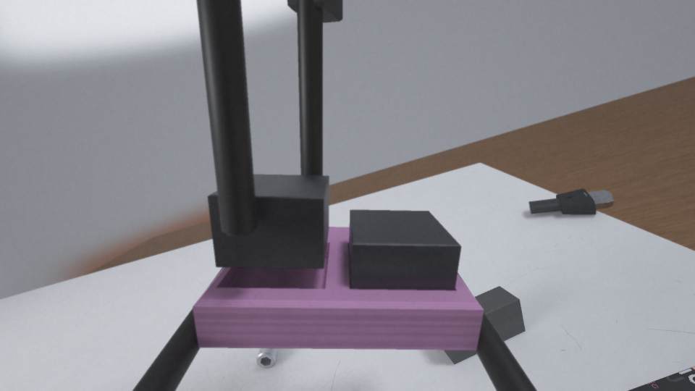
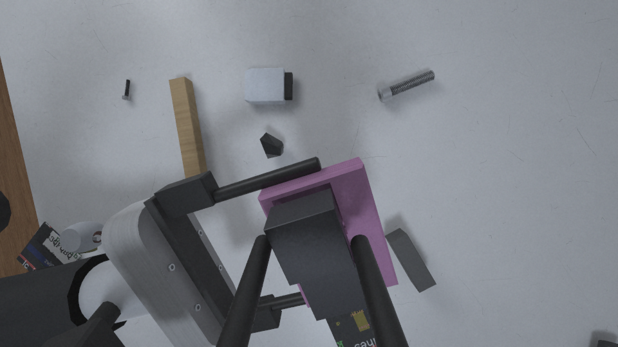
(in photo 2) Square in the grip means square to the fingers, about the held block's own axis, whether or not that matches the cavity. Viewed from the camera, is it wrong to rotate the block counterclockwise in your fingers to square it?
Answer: Yes
